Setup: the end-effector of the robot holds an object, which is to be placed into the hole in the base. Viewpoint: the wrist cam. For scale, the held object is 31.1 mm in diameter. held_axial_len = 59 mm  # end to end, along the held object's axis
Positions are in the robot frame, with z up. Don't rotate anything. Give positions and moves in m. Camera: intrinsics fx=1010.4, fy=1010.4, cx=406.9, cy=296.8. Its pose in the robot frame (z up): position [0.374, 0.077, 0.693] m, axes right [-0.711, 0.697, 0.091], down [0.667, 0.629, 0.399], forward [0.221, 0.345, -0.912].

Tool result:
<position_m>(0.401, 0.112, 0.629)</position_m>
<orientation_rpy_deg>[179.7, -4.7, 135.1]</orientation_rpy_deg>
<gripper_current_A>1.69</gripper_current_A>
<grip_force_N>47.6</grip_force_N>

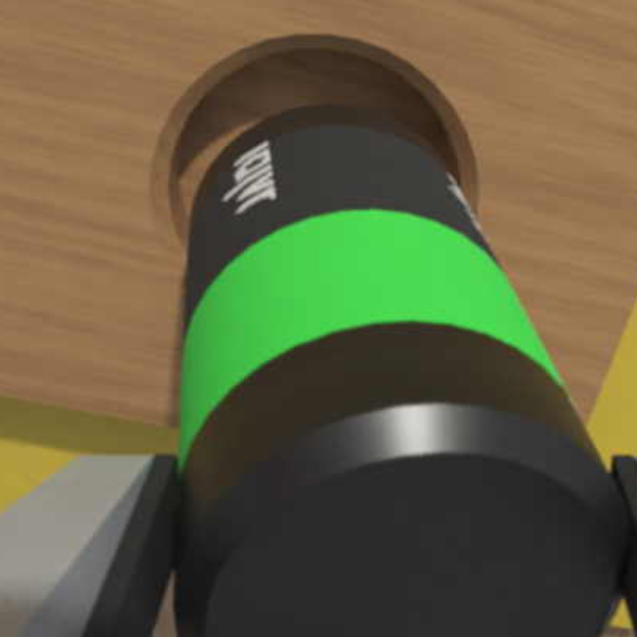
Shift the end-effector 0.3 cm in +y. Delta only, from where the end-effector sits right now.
(0.000, 0.003, 0.000)
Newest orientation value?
[179.7, -4.7, 135.1]
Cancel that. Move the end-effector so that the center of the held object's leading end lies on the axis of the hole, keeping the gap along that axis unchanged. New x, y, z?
(0.401, 0.111, 0.629)
